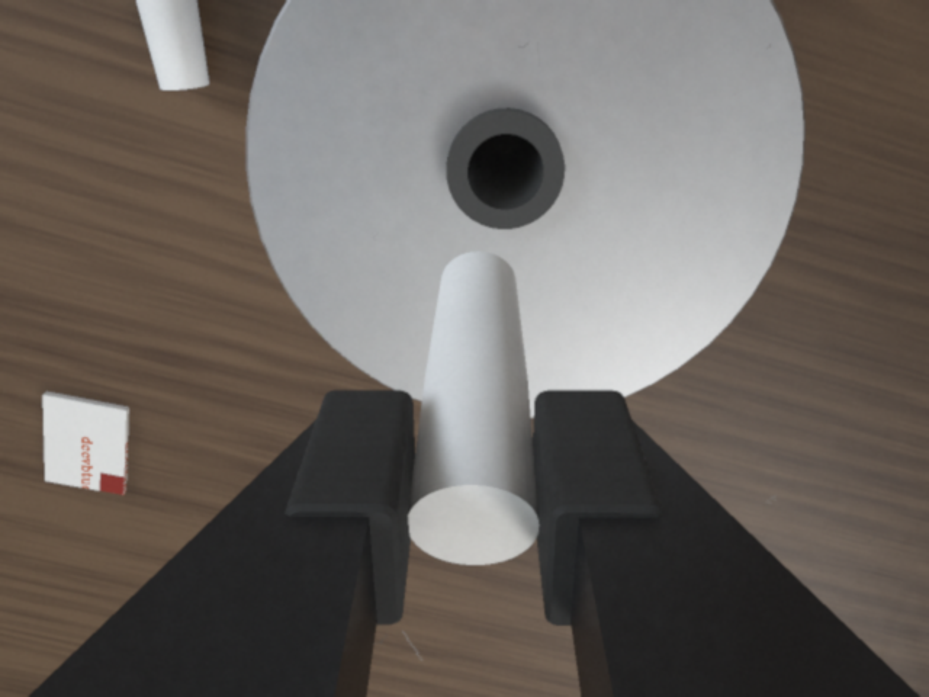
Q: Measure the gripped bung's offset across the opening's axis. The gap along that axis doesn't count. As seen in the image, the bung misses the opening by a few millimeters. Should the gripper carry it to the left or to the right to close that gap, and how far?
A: To the right, 5.6 mm
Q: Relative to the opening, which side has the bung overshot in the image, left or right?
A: Left
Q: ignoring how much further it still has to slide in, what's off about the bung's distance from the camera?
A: it's too far
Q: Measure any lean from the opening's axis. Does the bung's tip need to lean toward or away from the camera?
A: It needs to lean away from the camera.
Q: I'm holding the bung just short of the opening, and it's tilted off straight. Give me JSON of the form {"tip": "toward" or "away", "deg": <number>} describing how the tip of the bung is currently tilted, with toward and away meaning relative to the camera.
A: {"tip": "toward", "deg": 14}
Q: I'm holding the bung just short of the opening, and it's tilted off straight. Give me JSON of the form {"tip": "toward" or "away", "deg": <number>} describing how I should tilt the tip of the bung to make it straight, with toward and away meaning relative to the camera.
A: {"tip": "away", "deg": 14}
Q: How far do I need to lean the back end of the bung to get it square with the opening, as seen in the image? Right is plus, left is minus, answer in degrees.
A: 2°
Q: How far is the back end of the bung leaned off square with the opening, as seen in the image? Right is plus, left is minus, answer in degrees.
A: -2°
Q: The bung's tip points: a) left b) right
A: b
